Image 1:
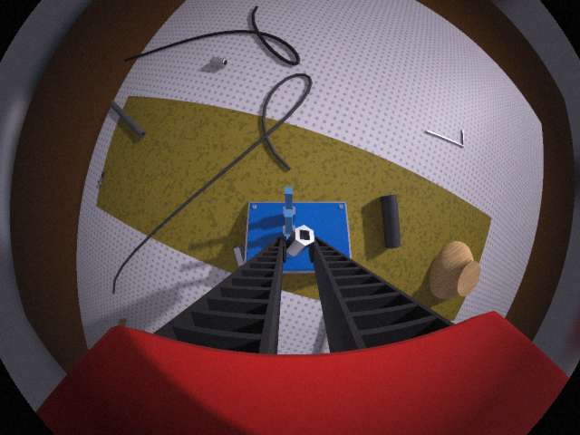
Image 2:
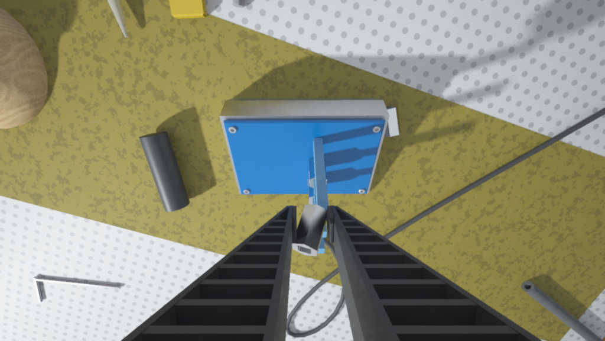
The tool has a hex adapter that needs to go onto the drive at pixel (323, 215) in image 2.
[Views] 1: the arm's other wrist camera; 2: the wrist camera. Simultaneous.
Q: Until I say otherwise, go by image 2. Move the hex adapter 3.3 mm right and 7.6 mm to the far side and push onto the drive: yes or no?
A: No. Tilt the hex adapter's tail end 18 degrees right and 7 degrees to the near side, pivoting on its leading end. Then make that move, and guide it straight on.
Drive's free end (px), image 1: (288, 238)
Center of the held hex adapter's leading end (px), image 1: (293, 247)
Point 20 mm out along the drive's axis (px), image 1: (287, 230)
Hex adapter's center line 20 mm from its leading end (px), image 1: (303, 236)
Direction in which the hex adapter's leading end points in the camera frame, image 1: [-0.30, 0.50, 0.81]
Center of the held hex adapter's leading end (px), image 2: (316, 210)
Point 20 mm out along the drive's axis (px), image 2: (325, 248)
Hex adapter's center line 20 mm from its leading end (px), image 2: (305, 245)
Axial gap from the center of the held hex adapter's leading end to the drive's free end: 2.4 mm
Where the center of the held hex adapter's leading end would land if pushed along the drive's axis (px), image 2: (316, 206)
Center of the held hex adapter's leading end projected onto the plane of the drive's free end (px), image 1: (293, 248)
